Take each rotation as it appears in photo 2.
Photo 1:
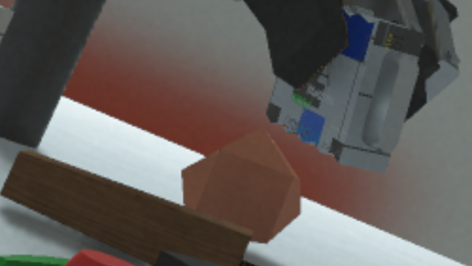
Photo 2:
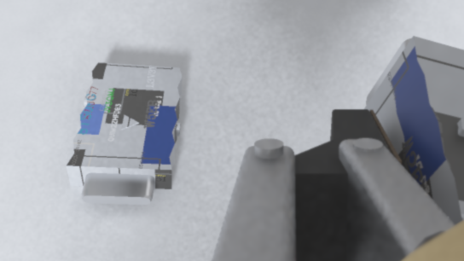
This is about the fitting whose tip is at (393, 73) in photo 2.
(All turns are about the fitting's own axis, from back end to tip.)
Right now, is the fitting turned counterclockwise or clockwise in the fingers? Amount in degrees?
clockwise, 19°
